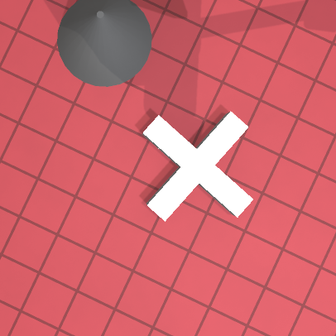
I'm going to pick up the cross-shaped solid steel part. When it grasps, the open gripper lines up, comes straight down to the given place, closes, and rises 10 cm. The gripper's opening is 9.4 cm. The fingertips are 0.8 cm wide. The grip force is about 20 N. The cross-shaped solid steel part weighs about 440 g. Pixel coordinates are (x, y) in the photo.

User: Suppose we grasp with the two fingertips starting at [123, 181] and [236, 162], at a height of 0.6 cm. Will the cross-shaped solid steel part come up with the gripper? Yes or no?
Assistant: Yes
